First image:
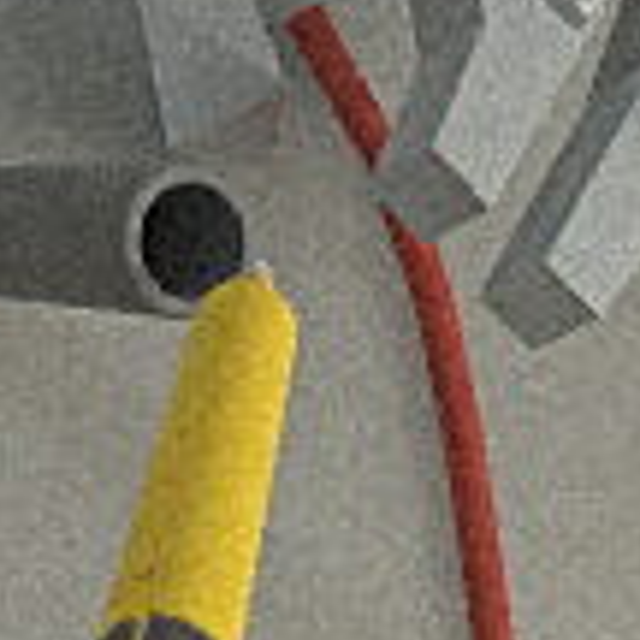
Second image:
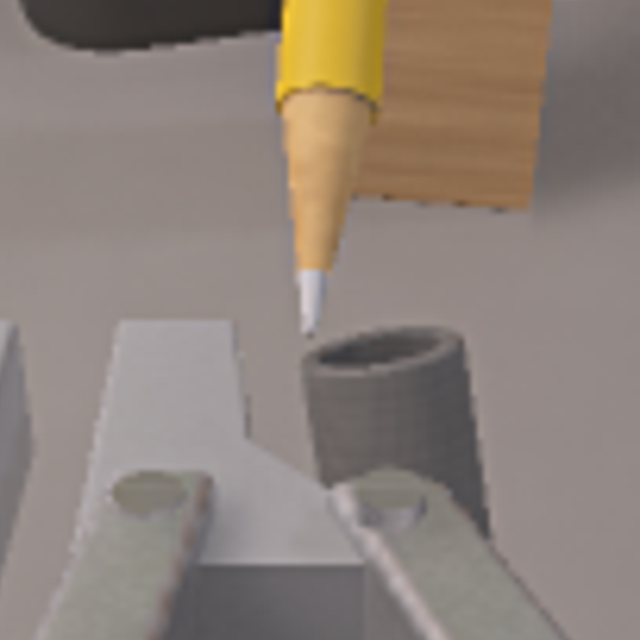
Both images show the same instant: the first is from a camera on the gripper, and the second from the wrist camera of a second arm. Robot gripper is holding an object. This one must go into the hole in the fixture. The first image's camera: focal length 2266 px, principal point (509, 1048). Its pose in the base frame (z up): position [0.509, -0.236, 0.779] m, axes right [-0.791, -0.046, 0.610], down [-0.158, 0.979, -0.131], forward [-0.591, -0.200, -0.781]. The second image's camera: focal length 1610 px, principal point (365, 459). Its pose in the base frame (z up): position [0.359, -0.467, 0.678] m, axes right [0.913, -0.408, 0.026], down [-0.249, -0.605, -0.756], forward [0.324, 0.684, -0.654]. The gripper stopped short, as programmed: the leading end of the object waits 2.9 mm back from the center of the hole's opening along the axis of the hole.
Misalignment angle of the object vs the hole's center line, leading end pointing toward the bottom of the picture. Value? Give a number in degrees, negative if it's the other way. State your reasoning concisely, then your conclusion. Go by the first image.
Leading end at (261, 265)
50 mm back along its center line: (219, 435)
If it were straight, that would be at (521, 283)
The difference has a component of 166.5 px toward the bottom of the picture
At about 12.27 px/mm, that's 166.5 / 12.27 = 13.6 mm
Its tail end leans asin(13.6 / 50) = 16° that way, so its leading end points toward the top of the picture
=> -16

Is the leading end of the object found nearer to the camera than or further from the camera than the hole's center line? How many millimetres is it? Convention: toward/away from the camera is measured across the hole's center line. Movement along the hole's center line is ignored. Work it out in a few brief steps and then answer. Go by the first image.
The first image: leading end at (261, 265), hole at (193, 242)
The second image: leading end at (309, 332), hole at (381, 347)
Let g be the gap along the axis, d the offset away from the first image's camera, and s the offset downward in the first image
s ≈ 1.9 mm
In the first image it looks 6.9 mm out along the axis: 0.42 g + 0.91 d - 0.01 s = 6.9
In the second image it looks 2.3 mm out along the axis: 0.97 g - 0.14 d + 0.18 s = 2.3
Solving: g = 2.9 mm, d = 6.3 mm
=> Further, 6.3 mm

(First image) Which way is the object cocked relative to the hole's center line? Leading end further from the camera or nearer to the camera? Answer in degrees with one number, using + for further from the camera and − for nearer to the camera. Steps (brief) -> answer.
Leading end at (261, 265)
50 mm back along its center line: (219, 435)
If it were straight, that would be at (521, 283)
The difference has a component of 248.4 px nearer to the camera
At about 10.32 px/mm, that's 248.4 / 10.32 = 24.1 mm
Its tail end leans asin(24.1 / 50) = 29° that way, so its leading end points further from the camera
=> 29

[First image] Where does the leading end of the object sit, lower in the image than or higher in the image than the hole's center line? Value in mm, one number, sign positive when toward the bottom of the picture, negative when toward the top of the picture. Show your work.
Leading end at (261, 265), hole at (193, 242)
Gap along the axis ≈ 2.9 mm
Pushed straight in, it lands at (248, 265)
Its miss has a component of 19.3 px toward the bottom of the picture
Scale that way ≈ 10.27 px/mm
Offset = 19.3 / 10.27 = 1.9 mm
=> 1.9
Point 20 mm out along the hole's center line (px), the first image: (281, 247)
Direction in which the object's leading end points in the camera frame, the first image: [-0.02, -0.57, 0.82]
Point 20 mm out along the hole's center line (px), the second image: (346, 128)
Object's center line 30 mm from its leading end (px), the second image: (333, 29)
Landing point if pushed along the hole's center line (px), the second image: (315, 364)
